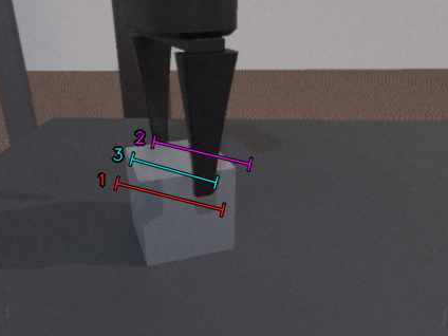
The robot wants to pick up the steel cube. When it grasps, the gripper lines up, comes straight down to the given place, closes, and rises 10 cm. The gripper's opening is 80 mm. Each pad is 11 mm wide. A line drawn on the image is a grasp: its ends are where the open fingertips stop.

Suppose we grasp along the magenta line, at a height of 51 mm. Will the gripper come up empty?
Yes.
